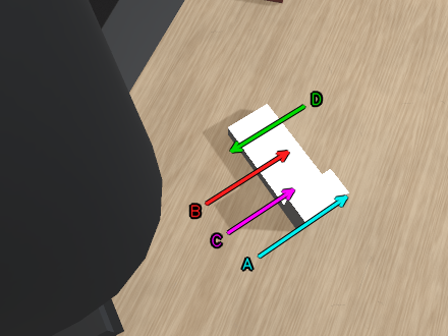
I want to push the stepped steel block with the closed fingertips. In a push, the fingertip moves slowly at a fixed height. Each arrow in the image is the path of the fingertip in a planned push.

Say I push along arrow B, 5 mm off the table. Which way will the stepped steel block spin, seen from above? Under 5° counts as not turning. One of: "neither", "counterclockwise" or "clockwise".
clockwise
